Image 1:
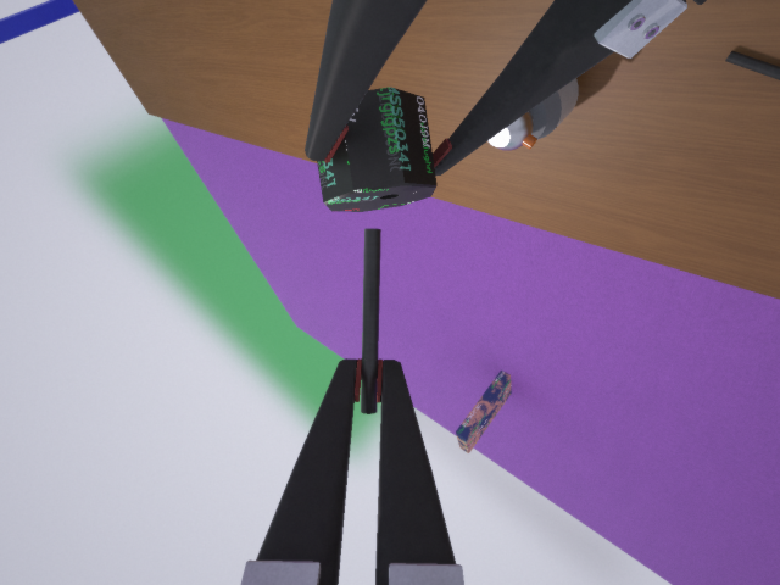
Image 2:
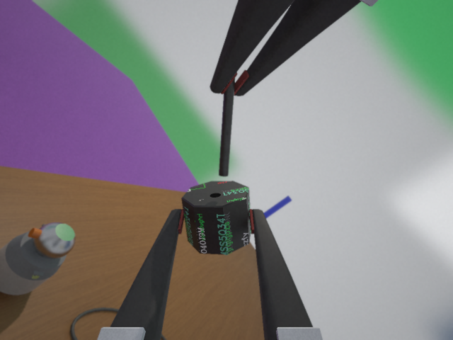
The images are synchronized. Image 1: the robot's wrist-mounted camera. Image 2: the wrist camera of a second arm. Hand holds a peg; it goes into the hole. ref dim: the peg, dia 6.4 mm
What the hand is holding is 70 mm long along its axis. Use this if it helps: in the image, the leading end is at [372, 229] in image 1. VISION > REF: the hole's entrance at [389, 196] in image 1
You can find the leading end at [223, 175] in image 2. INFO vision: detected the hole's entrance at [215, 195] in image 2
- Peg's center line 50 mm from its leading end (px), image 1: [370, 359]
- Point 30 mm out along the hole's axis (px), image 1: [401, 275]
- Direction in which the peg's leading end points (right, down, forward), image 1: [0.02, -1.00, -0.02]
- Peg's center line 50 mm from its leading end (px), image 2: [228, 94]
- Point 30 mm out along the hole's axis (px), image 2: [210, 149]
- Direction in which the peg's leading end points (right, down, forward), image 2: [-0.07, 0.97, 0.22]
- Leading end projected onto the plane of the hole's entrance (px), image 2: [224, 191]
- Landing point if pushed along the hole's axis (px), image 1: [368, 200]
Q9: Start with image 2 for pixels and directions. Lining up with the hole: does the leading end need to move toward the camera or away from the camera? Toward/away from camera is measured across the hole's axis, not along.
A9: Toward
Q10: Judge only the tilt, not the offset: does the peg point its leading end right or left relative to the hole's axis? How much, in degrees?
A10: Left, 8.8 degrees
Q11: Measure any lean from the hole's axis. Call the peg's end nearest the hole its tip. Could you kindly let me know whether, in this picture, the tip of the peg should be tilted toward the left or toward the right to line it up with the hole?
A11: The tip should be tilted toward the right.
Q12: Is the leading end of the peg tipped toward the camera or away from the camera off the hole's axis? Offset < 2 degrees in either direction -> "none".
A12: Toward
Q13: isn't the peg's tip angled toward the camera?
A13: yes
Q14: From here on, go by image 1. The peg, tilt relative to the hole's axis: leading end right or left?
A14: Right
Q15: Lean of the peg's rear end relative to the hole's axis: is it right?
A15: No
